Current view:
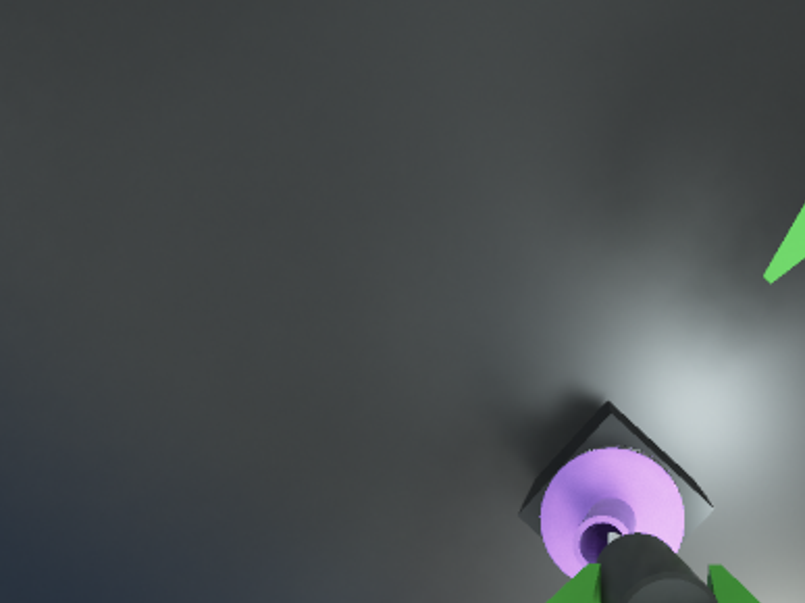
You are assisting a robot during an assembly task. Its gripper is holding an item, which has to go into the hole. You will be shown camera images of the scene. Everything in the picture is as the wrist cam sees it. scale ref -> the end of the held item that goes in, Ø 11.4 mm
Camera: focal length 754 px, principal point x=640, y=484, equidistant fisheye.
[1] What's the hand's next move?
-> Swing the item's back end 10° left, pivoting on its tip. Shift the item 4 mm left and 6 mm toward the bottom of the picture. Then guide it straight in.

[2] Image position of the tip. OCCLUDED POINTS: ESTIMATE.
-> x=612, y=535

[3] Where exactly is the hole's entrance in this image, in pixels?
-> x=602, y=545

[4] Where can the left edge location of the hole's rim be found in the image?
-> x=579, y=545

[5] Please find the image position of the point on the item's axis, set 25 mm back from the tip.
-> x=623, y=554

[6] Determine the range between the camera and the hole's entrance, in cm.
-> 22.9 cm

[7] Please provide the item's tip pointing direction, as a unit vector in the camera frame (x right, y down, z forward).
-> [-0.15, -0.12, 0.98]

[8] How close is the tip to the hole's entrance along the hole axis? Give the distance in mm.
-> Unclear when looking along the axis: about 0 to 19 mm. A side view would settle it.

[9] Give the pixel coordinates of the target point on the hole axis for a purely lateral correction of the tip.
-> x=598, y=555

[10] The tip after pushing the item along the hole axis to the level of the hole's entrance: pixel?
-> x=615, y=527

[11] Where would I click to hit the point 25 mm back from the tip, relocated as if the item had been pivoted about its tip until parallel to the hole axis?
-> x=606, y=552
